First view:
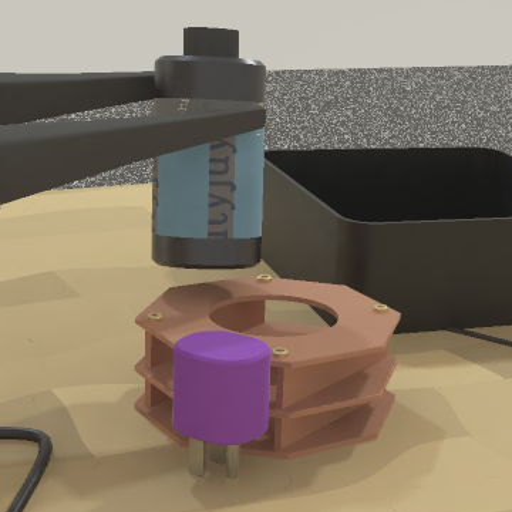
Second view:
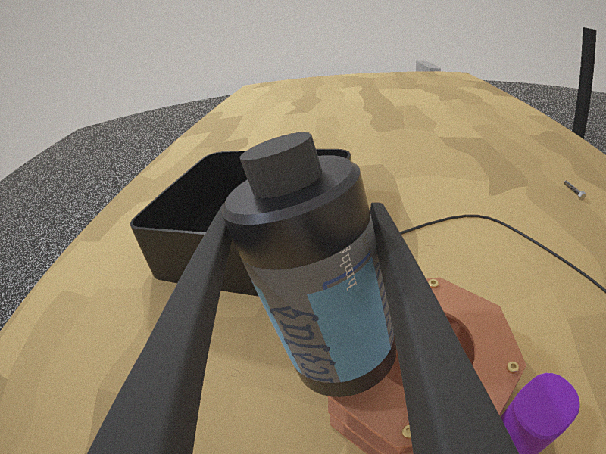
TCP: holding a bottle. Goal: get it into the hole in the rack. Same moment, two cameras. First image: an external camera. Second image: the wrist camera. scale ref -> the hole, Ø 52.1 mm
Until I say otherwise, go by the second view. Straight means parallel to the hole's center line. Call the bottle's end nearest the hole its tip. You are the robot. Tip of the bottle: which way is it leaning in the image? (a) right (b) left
a

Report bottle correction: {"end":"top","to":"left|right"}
{"end":"top","to":"right"}

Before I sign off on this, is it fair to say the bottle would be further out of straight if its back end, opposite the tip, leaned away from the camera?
Yes

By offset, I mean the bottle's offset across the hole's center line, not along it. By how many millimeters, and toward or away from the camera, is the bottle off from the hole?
18 mm toward the camera.

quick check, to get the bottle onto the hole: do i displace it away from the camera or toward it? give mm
away from the camera, 18 mm
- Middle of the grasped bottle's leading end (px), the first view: (206, 264)
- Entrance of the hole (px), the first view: (273, 314)
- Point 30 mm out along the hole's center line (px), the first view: (276, 243)
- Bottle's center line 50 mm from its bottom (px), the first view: (209, 144)
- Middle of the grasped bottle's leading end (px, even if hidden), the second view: (346, 356)
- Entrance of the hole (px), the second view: (425, 346)
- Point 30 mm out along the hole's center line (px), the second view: (434, 305)
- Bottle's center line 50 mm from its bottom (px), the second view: (317, 269)
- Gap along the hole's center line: 11 mm
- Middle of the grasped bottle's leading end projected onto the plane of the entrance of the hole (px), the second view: (347, 370)
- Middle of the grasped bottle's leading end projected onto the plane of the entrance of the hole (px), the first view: (205, 290)
